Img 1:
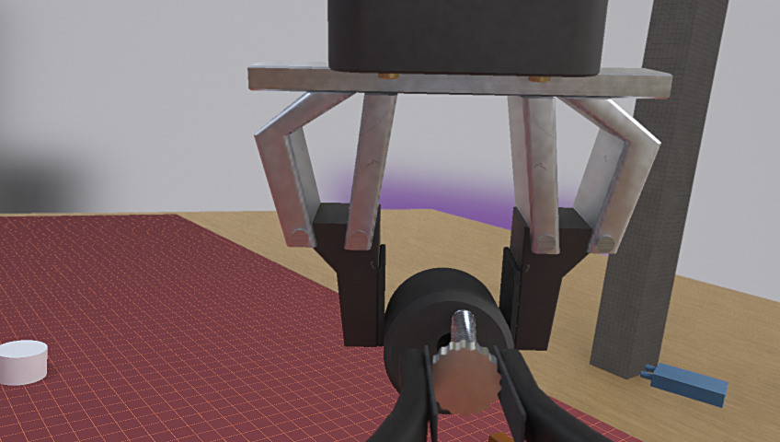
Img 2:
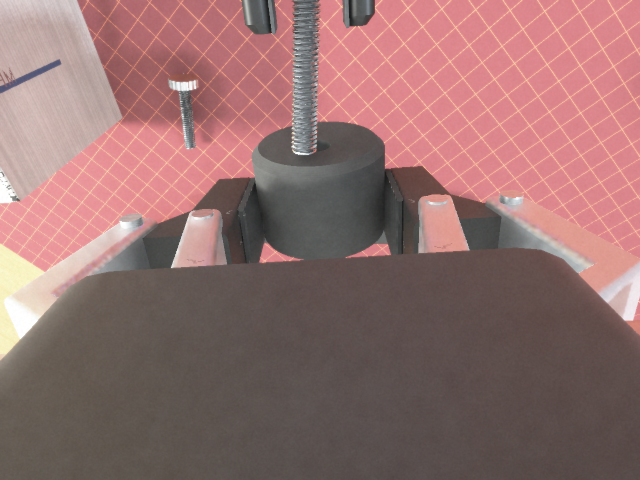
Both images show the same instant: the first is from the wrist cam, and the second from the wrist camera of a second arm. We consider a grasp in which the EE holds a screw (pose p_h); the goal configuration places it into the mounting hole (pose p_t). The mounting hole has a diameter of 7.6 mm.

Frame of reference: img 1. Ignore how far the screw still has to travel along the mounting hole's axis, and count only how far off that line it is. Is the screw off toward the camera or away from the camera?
toward the camera
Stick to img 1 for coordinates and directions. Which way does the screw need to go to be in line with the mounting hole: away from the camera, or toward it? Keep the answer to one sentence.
It needs to go away from the camera.
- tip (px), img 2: (304, 150)
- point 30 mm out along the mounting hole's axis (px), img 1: (464, 401)
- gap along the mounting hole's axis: 2.2 mm
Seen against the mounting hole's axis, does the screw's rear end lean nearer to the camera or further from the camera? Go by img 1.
nearer
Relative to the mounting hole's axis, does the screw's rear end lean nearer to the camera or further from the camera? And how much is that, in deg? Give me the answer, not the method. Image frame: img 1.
3 degrees nearer
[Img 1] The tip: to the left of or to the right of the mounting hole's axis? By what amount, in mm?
4.9 mm right
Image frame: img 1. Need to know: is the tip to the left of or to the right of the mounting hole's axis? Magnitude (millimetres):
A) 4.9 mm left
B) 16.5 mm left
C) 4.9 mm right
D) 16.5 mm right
C
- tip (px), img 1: (463, 320)
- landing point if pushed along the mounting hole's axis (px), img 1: (462, 317)
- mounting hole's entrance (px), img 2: (315, 145)
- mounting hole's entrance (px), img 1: (451, 346)
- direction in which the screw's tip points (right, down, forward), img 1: [0.11, -0.18, 0.98]
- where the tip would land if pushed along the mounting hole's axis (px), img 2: (304, 159)
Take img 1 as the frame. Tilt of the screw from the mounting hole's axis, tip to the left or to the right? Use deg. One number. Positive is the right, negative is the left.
6
